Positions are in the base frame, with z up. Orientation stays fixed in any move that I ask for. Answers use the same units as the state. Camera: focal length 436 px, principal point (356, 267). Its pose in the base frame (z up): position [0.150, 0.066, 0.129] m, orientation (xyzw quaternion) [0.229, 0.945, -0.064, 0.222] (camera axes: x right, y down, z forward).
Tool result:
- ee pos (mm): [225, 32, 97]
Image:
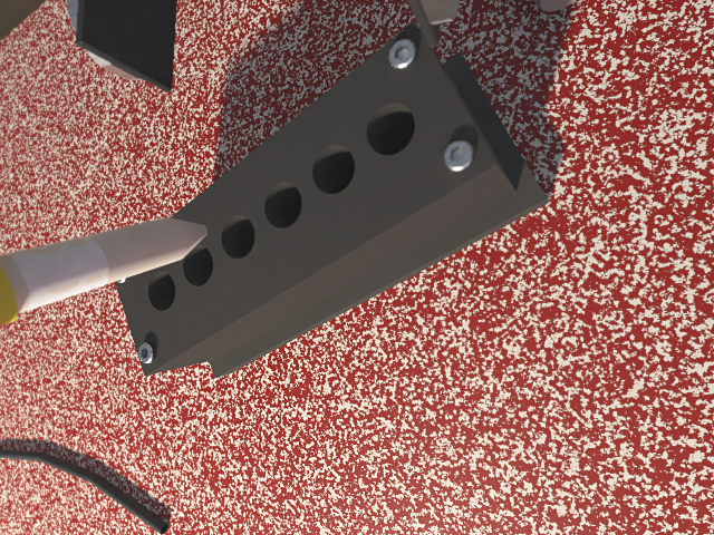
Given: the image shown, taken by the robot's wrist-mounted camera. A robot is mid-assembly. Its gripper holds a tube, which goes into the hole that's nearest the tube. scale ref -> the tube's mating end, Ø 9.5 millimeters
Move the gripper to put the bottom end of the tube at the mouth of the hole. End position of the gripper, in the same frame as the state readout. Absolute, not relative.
[229, 30, 81]
